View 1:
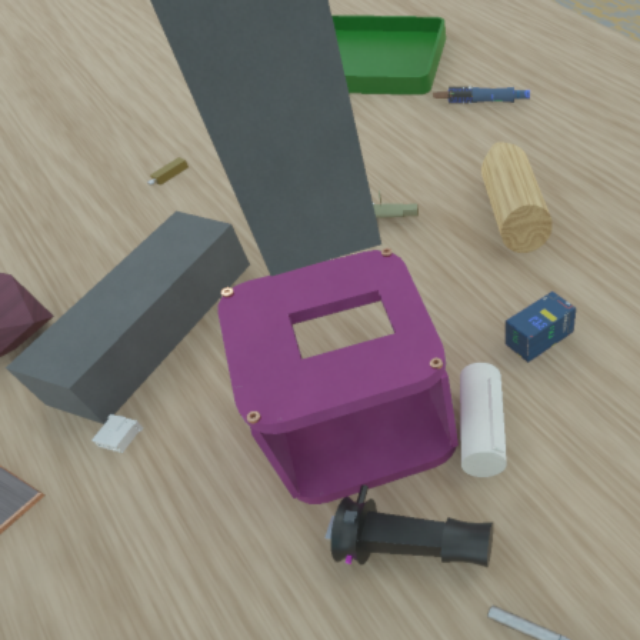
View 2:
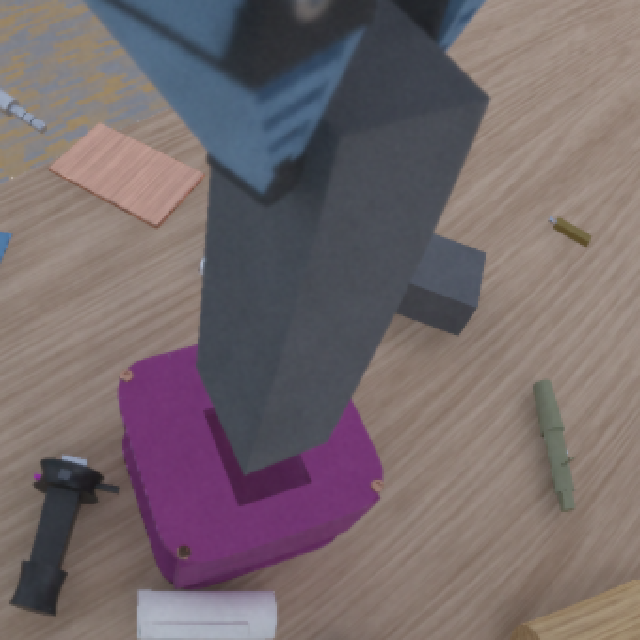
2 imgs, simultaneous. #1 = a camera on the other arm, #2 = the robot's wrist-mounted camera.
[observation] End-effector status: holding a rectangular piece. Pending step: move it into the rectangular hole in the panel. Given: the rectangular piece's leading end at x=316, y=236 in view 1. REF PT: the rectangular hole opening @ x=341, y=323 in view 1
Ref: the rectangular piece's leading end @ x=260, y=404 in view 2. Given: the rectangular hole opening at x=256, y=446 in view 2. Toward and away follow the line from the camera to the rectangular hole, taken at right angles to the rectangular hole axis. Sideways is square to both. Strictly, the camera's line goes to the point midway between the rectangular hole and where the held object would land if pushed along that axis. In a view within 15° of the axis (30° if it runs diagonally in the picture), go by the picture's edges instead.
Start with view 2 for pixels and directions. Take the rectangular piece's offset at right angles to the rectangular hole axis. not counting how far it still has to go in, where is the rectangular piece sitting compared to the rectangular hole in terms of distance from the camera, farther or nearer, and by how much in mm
nearer, 5 mm

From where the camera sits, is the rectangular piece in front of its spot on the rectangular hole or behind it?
in front

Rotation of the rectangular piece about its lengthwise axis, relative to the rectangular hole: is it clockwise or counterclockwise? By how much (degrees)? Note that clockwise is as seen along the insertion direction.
Counterclockwise, 3°

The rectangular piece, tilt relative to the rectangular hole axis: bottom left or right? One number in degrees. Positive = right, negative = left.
+1

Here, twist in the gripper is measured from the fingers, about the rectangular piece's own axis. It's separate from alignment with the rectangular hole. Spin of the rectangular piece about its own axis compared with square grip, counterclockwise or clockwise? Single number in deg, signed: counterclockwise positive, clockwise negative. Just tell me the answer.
-22
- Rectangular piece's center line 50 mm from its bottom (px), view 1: x=258, y=60
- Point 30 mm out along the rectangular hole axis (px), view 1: x=318, y=256
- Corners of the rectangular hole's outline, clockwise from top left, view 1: x=288, y=313, x=378, y=290, x=396, y=332, x=300, y=359
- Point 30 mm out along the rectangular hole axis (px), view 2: x=270, y=410
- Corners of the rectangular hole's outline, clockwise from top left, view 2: x=203, y=410, x=272, y=390, x=312, y=482, x=238, y=506
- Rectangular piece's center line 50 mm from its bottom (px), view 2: x=285, y=312
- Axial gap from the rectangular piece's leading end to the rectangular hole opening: 41 mm
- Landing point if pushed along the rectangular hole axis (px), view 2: x=242, y=454
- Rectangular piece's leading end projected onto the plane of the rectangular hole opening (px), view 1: x=348, y=331

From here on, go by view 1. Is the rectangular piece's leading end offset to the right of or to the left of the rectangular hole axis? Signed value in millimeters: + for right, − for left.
+1

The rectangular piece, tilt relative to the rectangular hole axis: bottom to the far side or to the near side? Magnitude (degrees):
Far side, 1°

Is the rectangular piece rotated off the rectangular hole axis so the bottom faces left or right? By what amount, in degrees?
0°
